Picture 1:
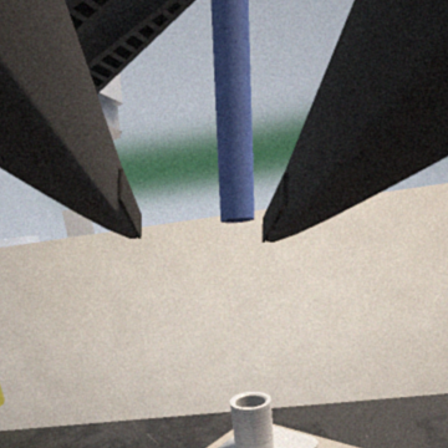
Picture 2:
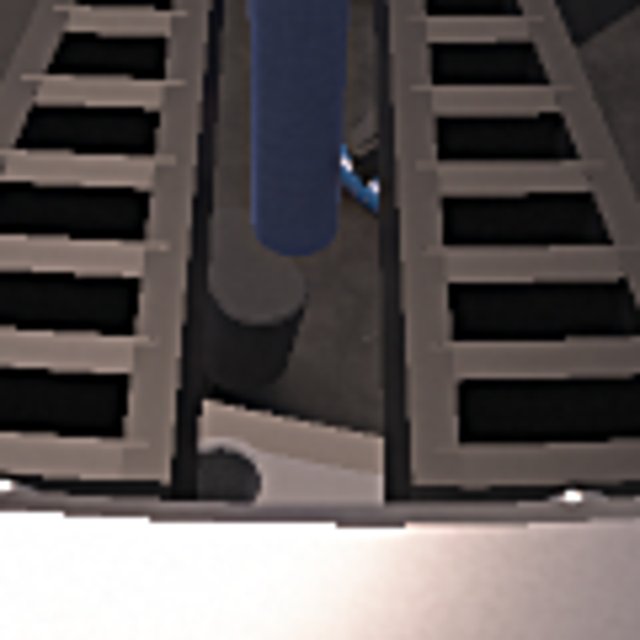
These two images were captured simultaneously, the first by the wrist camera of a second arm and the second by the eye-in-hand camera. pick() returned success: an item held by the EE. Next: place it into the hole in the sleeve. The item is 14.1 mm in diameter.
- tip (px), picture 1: [237, 220]
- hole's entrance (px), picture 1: [250, 400]
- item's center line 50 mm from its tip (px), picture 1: [232, 85]
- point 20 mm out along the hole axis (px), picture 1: [246, 361]
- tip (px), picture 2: [295, 222]
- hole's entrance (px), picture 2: [224, 478]
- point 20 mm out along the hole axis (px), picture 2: [238, 428]
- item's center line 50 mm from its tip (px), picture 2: [299, 9]
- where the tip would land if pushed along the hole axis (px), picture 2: [226, 467]
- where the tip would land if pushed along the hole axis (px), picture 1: [254, 401]

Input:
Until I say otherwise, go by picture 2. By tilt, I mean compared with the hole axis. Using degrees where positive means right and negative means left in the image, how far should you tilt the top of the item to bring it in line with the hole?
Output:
9°

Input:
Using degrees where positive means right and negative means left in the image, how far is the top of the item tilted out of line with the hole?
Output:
-9°

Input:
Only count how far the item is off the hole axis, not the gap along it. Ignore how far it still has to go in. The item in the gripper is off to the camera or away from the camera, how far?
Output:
Away from the camera, 2.7 mm.

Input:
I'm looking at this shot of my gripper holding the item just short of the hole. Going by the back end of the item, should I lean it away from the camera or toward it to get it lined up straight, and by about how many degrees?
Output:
Away from the camera, 3°

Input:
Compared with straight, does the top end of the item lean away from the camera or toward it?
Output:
toward

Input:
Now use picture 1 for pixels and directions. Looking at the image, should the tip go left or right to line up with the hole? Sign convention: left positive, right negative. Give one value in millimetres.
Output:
2.2

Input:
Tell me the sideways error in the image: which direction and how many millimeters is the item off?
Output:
Right, 2.2 mm
